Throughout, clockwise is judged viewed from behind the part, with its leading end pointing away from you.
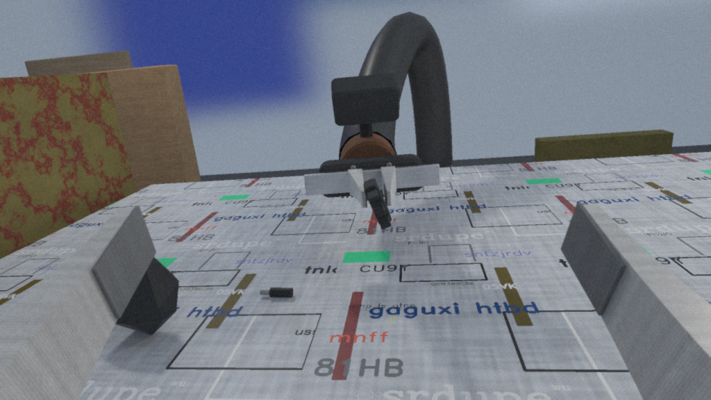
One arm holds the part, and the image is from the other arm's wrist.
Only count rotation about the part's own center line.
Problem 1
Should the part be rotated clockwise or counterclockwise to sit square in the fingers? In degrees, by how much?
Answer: 19° counterclockwise
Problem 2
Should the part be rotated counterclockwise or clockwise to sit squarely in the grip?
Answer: counterclockwise
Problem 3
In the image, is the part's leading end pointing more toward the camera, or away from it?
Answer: toward
